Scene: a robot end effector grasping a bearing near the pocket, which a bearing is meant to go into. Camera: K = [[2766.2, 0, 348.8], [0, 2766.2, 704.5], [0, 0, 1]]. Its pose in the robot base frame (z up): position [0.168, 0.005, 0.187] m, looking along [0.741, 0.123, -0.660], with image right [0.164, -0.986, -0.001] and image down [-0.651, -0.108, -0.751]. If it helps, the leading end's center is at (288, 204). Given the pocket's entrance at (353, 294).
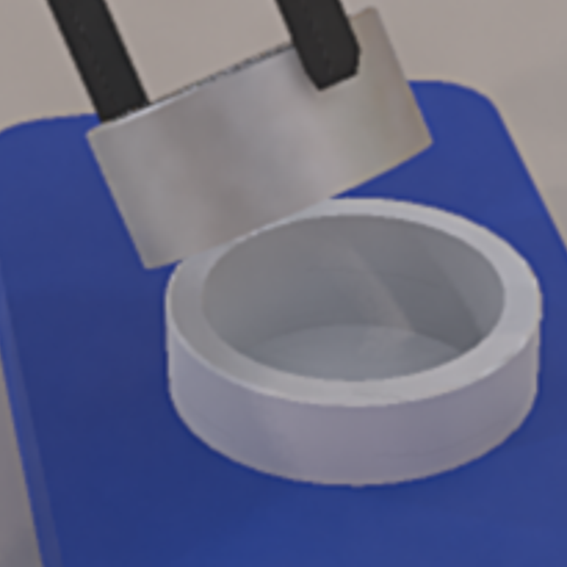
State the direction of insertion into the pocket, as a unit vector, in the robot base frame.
[0.00, 0.00, -1.00]
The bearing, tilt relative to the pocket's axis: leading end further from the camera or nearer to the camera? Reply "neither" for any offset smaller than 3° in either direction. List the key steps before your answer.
If it were straight, the bearing would be seen about 59° from end-on
It's seen about 86° from end-on
Its top leans 86 - 59 = 27° further from the camera, so its leading end points nearer to the camera
Final answer: Nearer
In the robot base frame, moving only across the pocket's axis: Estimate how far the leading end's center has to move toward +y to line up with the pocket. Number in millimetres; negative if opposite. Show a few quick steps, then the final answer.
Move to the right ≈ 6.4 mm, along [0.18, -0.98, 0.00]
Move further from the camera ≈ 5.8 mm, along [0.98, 0.18, 0.00]
y: 6.4 × -0.98 + 5.8 × 0.18 = -5.2 mm
Final answer: -5.2
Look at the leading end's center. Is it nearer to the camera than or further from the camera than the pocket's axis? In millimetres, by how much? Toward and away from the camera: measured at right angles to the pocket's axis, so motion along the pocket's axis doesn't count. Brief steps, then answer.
Leading end at (288, 204), pocket at (353, 294)
Gap along the axis ≈ 14.0 mm
Pushed straight in, it lands at (290, 326)
Its miss has a component of 31.7 px nearer to the camera
Scale that way ≈ 5.5 px/mm
Offset = 31.7 / 5.5 = 5.8 mm
Final answer: Nearer, 5.8 mm
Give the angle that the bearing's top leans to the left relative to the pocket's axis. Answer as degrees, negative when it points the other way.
+23
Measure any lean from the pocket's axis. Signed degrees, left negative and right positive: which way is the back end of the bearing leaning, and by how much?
-23°
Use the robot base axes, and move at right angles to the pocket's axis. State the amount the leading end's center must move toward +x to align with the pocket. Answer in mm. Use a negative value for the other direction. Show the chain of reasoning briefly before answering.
Move to the right ≈ 6.4 mm, along [0.18, -0.98, 0.00]
Move further from the camera ≈ 5.8 mm, along [0.98, 0.18, 0.00]
x: 6.4 × 0.18 + 5.8 × 0.98 = 6.8 mm
Final answer: +6.8
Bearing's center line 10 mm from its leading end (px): (246, 106)
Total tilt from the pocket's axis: 35°
